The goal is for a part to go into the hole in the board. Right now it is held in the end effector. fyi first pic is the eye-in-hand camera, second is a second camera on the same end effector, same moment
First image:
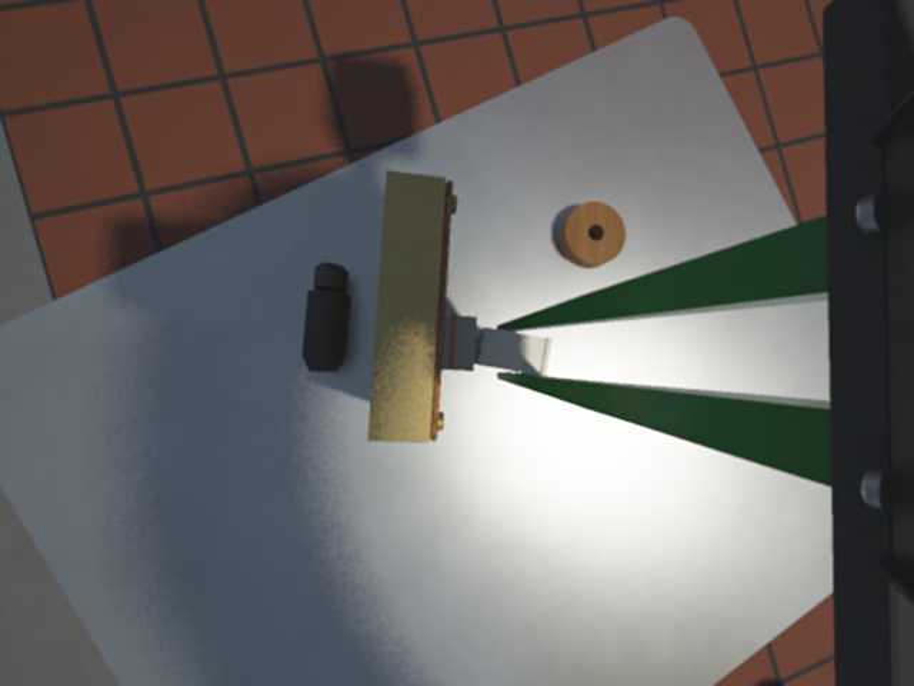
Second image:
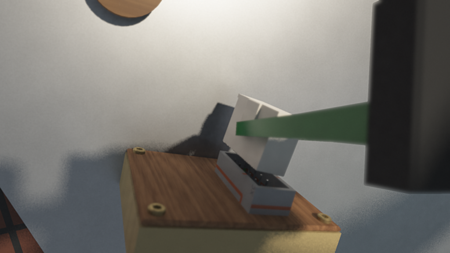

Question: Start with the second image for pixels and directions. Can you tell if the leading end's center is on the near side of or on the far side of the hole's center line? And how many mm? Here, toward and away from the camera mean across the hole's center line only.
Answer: Far side, 4.7 mm

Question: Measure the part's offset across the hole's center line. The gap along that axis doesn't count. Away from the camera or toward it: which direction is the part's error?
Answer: Away from the camera.

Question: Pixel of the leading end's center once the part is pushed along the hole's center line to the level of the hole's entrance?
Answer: [248, 164]

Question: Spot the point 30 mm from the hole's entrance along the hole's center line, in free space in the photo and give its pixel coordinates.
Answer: [271, 106]

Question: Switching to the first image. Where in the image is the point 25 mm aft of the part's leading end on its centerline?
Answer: [530, 356]

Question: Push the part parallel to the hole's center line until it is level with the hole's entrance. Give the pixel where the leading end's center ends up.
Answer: [466, 346]

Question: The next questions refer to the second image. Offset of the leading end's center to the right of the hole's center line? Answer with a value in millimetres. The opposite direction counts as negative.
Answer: -3.0

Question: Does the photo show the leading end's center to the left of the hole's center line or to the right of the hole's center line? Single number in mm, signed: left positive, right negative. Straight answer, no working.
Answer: +3.0

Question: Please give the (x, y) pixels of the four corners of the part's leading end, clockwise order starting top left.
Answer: [222, 141], [245, 147], [283, 176], [255, 170]

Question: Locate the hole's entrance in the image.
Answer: [253, 168]

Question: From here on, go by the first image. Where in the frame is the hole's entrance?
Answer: [467, 346]

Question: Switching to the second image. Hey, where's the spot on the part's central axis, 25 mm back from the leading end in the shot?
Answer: [268, 108]

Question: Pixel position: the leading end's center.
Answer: [250, 157]

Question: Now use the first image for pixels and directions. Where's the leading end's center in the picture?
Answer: [474, 346]

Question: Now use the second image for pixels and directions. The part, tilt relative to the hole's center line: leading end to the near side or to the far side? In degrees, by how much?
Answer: Near side, 3°

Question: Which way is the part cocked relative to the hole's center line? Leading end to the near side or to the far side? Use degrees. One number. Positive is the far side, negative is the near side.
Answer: -3

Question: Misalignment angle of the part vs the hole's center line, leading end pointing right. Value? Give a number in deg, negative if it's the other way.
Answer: -5

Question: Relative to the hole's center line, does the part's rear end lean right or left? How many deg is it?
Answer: Right, 5°

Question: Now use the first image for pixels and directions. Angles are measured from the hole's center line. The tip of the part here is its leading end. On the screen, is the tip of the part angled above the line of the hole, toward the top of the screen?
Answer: Yes

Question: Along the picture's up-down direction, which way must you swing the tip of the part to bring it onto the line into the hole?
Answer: Downward
